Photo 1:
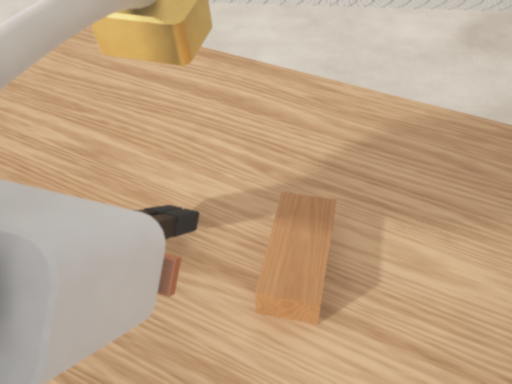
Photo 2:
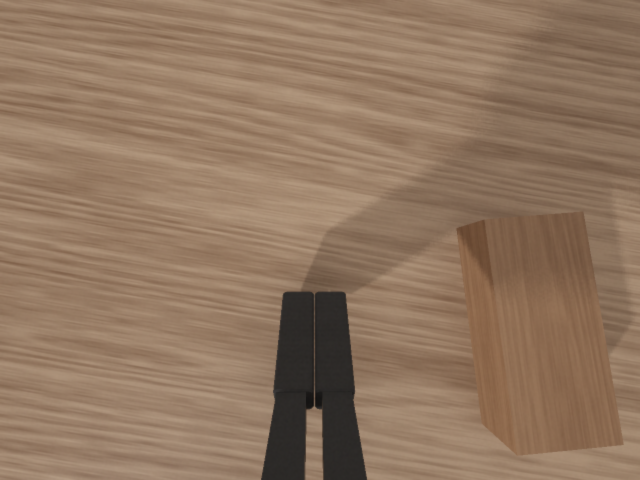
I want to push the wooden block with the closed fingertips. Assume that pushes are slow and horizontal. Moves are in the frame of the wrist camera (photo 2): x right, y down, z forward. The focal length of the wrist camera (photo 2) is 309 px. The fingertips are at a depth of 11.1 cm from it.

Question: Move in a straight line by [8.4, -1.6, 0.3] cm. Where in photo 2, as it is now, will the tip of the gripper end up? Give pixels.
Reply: [540, 257]

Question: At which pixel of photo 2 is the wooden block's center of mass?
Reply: [529, 323]

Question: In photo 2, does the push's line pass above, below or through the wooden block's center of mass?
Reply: Above it

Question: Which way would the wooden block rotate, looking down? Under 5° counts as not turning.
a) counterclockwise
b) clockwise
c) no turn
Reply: b

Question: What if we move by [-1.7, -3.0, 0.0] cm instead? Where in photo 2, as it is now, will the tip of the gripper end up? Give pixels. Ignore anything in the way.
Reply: [266, 217]
